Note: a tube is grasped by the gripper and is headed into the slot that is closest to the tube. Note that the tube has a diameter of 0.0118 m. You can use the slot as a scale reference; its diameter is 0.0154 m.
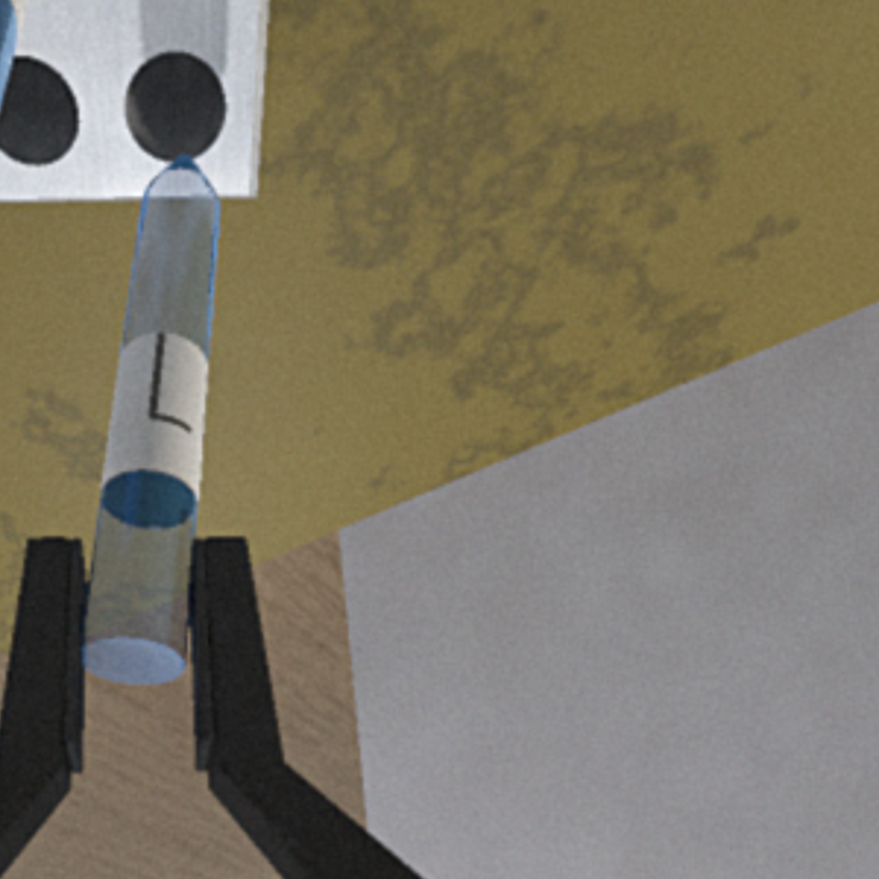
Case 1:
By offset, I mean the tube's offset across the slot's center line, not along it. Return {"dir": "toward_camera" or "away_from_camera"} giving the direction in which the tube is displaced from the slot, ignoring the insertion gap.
{"dir": "away_from_camera"}

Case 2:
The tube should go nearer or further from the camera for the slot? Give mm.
Nearer, 6.9 mm.

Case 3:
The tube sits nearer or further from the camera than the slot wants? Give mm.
Further, 6.9 mm.

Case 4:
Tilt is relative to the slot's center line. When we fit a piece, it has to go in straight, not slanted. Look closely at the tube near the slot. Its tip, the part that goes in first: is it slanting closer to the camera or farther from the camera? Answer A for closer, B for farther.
A

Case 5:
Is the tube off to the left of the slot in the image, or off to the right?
It's off to the right.

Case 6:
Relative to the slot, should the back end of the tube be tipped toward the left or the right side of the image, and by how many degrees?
Toward the right side, 2 degrees

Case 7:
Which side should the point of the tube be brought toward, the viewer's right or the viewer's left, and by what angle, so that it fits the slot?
The viewer's left, 2°
